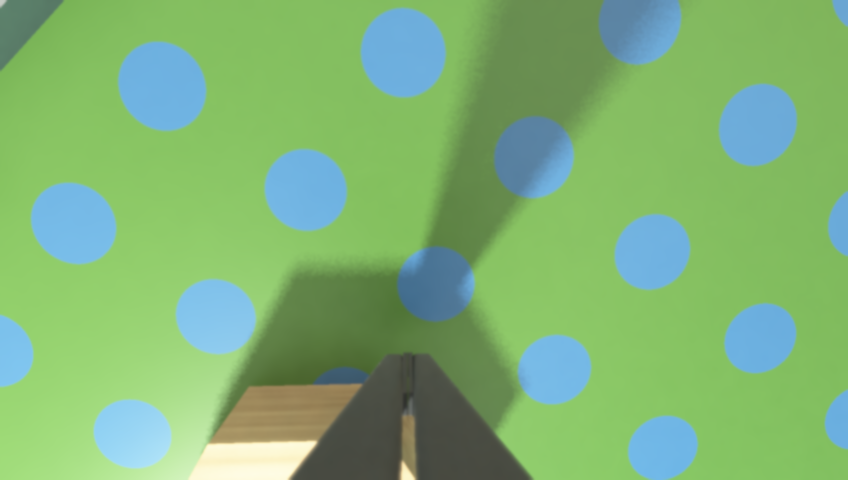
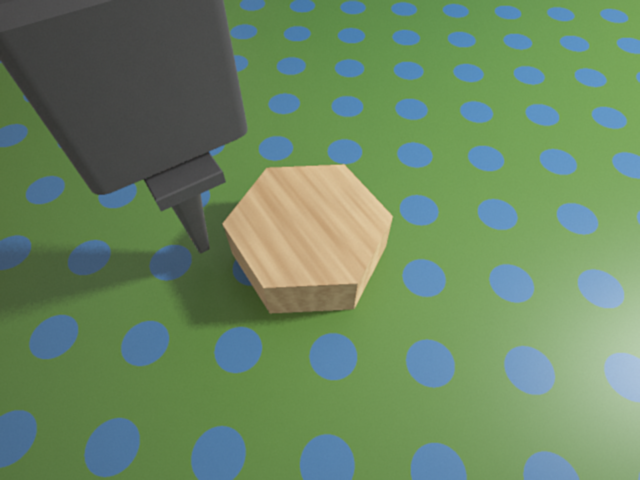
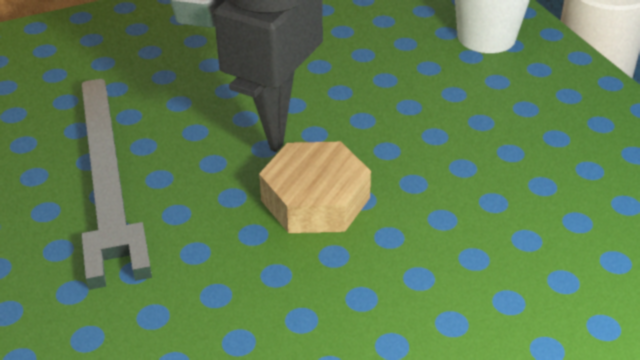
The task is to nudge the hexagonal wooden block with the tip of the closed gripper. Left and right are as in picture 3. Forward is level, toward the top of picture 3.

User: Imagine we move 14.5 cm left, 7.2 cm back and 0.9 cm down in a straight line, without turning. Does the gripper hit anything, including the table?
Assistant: Yes.
